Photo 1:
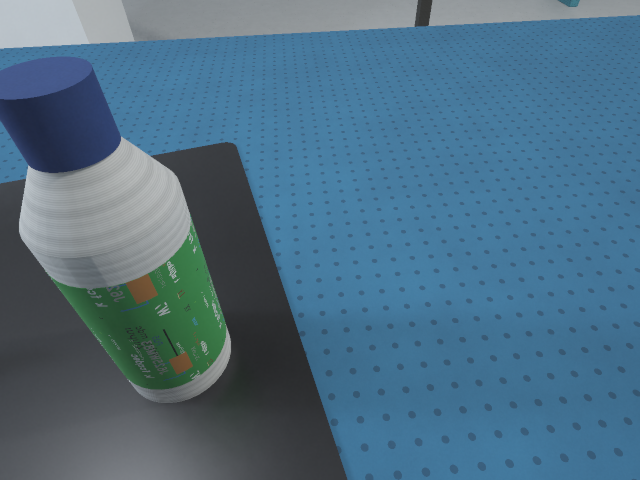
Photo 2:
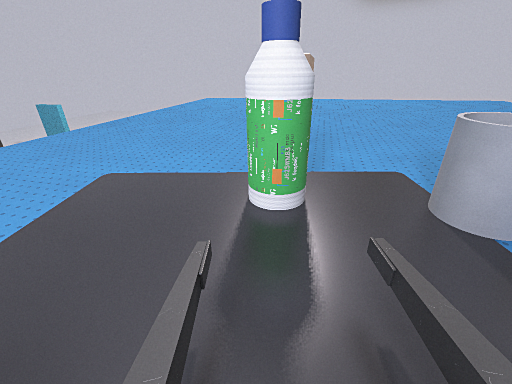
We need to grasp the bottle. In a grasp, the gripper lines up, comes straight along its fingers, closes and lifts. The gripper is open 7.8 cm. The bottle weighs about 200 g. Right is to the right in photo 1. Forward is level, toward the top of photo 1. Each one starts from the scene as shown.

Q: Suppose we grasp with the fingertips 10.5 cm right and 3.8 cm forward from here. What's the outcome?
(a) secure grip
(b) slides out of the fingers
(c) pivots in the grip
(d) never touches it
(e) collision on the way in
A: a

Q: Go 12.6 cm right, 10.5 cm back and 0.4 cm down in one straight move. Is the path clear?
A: No.

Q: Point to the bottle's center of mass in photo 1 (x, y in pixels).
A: (142, 278)

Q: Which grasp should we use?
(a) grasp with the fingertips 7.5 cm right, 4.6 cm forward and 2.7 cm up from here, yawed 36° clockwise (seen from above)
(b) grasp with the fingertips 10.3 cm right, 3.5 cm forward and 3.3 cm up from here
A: (b)

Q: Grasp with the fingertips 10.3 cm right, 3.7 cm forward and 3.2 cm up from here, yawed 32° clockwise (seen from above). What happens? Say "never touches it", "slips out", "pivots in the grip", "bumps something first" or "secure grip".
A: secure grip

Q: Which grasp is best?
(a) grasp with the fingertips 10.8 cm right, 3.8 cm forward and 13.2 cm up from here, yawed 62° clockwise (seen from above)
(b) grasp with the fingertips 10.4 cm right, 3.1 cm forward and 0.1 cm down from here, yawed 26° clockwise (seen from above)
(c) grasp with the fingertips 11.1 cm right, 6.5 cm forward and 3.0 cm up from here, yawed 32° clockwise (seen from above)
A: (b)
